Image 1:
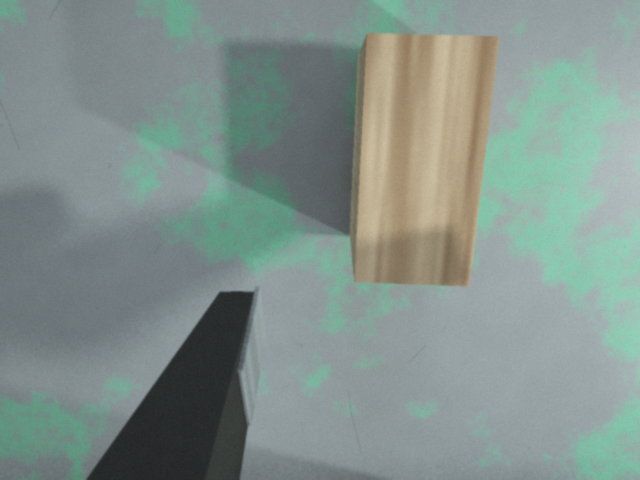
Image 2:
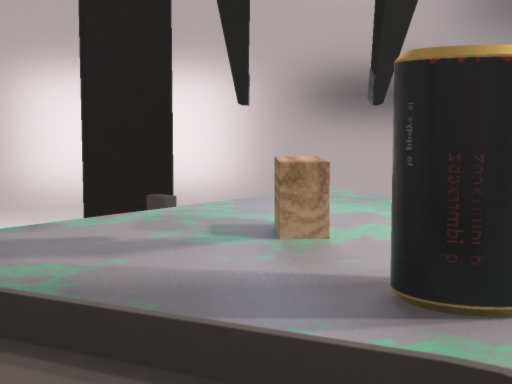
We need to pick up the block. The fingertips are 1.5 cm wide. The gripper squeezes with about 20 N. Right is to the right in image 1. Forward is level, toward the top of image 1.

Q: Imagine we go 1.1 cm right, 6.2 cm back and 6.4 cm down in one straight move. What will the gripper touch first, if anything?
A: Nothing
